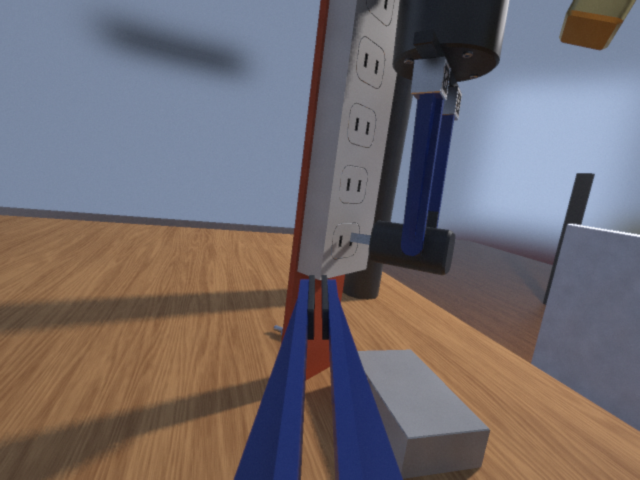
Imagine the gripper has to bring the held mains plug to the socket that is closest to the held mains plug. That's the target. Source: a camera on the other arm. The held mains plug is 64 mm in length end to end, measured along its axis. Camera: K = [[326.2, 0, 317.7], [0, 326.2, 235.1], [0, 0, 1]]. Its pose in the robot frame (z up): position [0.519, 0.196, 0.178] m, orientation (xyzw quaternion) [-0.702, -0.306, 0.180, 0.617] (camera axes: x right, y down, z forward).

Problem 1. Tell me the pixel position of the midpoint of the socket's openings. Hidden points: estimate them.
(346, 240)
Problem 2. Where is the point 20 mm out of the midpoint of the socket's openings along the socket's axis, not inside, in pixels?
(370, 247)
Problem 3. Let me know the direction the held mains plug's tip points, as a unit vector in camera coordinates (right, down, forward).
[-0.86, -0.15, 0.49]
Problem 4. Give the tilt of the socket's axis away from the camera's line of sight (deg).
55.9
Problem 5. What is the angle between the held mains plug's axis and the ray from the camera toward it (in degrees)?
66.8
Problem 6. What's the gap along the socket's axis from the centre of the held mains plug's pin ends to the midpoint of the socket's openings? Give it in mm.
2.2 mm
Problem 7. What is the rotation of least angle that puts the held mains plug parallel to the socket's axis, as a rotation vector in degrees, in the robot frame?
[0, 3, -10]
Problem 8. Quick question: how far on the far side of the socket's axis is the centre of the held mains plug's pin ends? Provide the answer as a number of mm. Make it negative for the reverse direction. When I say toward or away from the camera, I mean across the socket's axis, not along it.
+5.6
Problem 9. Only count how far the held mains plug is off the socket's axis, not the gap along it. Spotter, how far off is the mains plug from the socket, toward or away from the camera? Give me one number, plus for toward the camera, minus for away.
-5.6 mm
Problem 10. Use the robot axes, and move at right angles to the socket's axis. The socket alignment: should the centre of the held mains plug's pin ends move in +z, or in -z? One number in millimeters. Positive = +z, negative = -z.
-2.5
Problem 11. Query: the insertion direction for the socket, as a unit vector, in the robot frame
[-1.00, 0.00, 0.00]
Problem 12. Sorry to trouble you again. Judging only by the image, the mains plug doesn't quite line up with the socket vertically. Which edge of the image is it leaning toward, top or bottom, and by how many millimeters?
Top, 3.7 mm
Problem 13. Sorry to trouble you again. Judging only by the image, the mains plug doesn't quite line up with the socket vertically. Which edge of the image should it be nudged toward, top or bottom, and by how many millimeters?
Bottom, 3.7 mm
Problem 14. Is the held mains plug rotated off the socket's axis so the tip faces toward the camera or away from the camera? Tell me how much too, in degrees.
9.6° toward
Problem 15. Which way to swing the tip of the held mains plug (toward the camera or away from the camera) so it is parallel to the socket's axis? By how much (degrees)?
9.6° away
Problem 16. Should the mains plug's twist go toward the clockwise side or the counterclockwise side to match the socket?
counterclockwise
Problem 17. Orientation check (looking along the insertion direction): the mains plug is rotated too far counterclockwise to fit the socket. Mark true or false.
False
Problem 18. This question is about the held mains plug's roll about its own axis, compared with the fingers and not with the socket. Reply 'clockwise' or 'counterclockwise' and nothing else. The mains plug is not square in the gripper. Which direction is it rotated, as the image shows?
clockwise
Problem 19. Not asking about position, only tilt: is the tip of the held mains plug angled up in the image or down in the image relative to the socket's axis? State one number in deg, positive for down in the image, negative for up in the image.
+4.7
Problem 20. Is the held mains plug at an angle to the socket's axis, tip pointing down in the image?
yes
